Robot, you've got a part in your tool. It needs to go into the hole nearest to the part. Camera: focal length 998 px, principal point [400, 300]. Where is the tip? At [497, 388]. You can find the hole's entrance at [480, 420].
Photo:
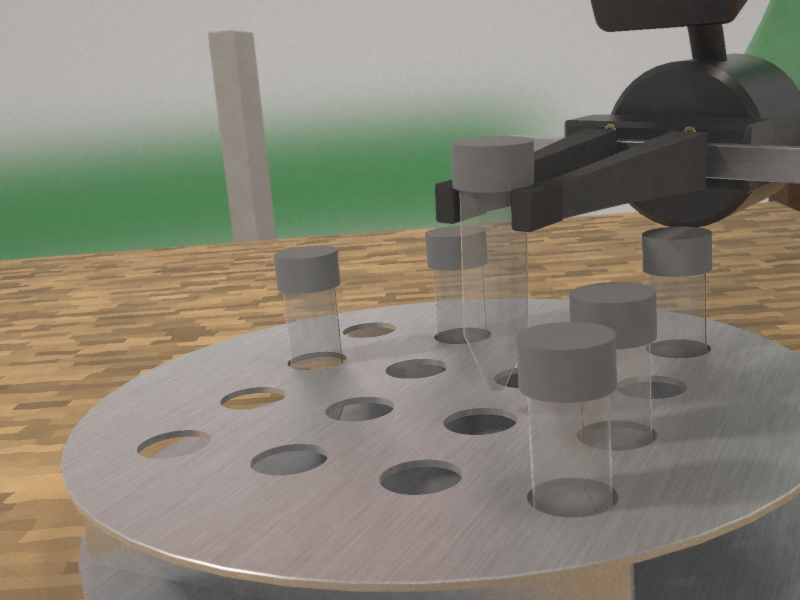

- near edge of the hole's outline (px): [480, 434]
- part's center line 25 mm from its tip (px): [495, 316]
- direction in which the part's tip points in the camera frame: [0.04, 0.96, 0.27]
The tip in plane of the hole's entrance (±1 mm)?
no
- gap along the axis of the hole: 9.1 mm
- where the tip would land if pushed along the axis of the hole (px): [498, 414]
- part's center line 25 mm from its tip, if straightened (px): [492, 316]
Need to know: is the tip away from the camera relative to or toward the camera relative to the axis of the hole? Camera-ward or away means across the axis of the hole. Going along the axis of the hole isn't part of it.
away
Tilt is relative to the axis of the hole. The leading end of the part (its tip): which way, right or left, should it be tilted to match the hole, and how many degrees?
Right, 2°
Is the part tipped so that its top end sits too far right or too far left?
right
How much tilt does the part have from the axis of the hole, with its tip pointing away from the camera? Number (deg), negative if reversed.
2
